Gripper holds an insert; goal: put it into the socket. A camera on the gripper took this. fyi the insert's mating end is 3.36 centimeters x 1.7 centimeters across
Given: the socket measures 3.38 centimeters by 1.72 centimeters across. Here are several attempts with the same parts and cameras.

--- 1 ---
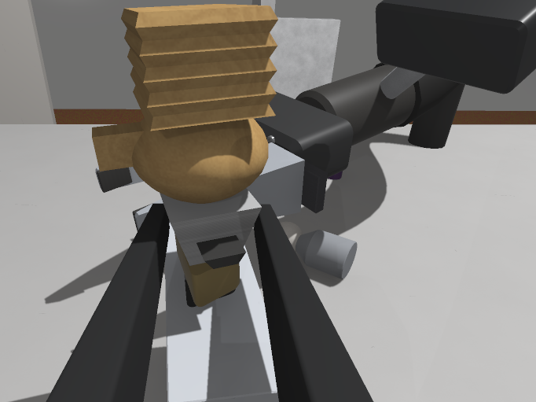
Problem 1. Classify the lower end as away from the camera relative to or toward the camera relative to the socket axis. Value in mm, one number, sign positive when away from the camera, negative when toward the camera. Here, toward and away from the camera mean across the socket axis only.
-3
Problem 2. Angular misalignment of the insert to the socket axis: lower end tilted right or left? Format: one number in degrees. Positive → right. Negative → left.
4
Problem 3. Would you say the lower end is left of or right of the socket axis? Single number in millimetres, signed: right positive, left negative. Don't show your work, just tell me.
0
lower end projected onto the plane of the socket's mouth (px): (208, 278)
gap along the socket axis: 2 mm

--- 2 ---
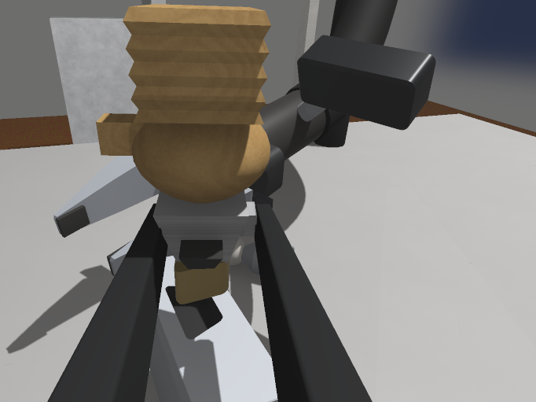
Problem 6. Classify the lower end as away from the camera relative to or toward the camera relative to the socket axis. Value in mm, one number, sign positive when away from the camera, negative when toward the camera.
-13
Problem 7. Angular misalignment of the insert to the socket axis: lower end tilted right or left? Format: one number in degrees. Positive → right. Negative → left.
0
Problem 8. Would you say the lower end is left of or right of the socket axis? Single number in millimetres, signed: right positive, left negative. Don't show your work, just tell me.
4
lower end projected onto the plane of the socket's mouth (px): (204, 328)
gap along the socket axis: 26 mm

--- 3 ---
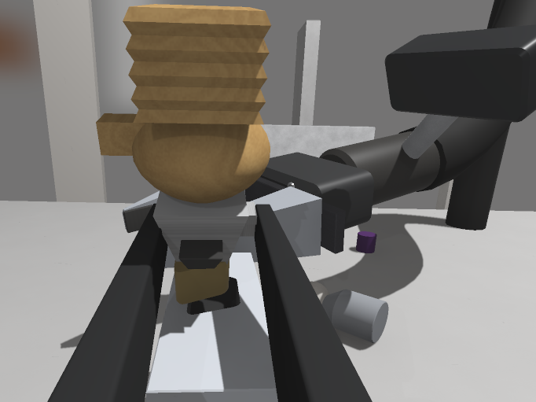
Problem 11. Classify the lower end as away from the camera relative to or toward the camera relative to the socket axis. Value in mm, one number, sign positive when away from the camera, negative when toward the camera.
3
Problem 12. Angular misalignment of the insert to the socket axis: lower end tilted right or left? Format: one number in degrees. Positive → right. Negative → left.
0
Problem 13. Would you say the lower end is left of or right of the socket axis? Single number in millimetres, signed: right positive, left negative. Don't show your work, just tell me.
-4
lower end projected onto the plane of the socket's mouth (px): (203, 287)
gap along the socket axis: 5 mm

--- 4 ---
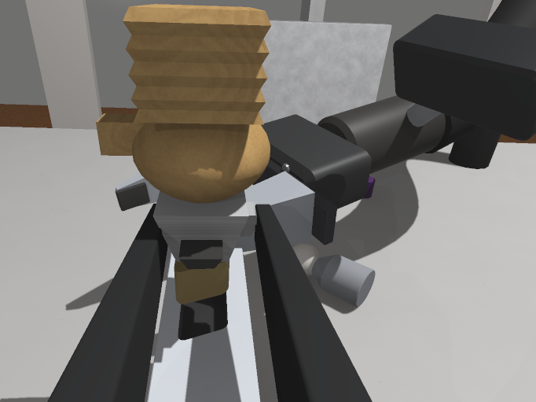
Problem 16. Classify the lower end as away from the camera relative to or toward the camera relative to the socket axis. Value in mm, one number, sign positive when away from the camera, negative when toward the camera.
0
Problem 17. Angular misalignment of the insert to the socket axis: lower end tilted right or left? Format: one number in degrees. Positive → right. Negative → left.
0
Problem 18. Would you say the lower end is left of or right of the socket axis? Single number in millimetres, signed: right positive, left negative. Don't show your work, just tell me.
0
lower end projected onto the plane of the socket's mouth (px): (203, 306)
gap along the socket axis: 15 mm

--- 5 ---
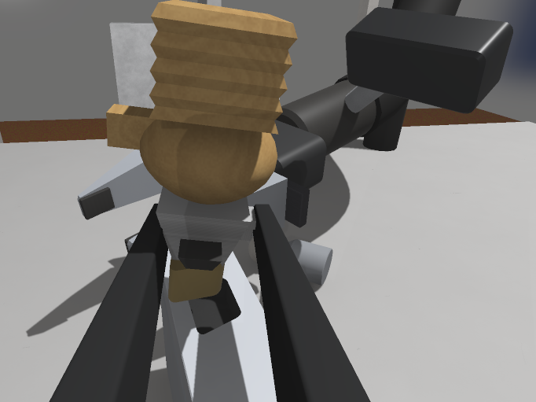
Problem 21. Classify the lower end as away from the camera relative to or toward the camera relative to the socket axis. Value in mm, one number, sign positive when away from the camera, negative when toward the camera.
-1
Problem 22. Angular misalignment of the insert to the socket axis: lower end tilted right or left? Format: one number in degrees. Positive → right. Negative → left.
-6
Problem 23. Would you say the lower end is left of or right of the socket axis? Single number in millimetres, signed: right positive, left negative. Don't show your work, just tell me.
-5
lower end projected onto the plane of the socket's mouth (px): (196, 300)
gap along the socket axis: 12 mm

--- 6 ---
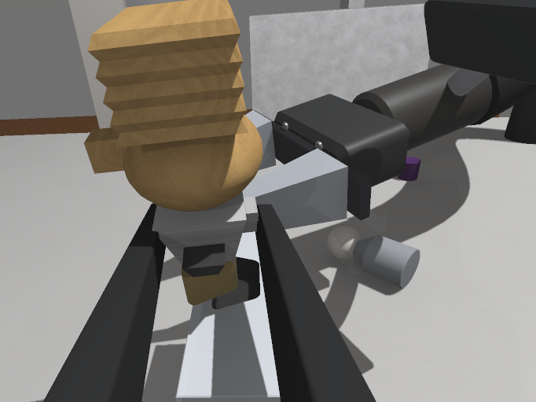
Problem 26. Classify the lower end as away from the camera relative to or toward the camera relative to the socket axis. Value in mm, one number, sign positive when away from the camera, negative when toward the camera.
-6
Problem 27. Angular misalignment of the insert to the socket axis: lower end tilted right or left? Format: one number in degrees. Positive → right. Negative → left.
2
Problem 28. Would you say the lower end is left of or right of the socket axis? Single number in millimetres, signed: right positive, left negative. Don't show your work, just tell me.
-8
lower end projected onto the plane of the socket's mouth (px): (215, 290)
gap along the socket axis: 9 mm

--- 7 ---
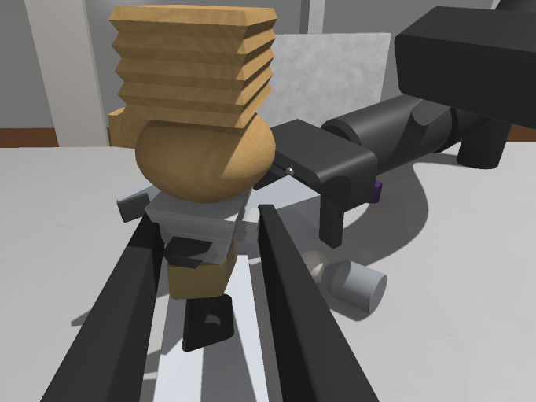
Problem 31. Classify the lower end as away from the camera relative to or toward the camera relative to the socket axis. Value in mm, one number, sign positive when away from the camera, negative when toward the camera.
6
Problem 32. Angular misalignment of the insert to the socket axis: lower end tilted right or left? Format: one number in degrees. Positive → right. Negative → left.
-2
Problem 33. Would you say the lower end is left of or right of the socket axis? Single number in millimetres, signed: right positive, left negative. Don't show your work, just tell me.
0
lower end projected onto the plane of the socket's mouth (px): (209, 304)
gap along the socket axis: 14 mm
